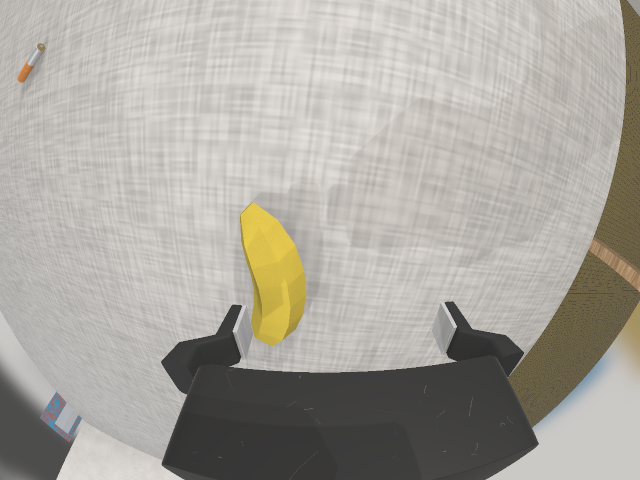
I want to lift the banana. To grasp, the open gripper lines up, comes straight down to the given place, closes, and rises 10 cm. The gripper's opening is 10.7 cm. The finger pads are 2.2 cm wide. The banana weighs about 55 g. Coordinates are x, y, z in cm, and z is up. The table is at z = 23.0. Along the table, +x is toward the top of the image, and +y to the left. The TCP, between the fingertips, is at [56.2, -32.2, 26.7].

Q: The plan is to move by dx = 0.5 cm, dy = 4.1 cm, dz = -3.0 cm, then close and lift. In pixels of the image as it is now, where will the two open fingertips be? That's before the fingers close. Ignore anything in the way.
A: [202, 279] and [362, 282]

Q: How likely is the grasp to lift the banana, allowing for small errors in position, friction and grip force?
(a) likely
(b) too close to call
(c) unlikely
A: a

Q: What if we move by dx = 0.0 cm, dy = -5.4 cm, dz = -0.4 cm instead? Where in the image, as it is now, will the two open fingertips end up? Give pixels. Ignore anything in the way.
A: [344, 318] and [502, 305]

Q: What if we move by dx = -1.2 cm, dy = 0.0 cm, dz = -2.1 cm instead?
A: [260, 311] and [421, 309]
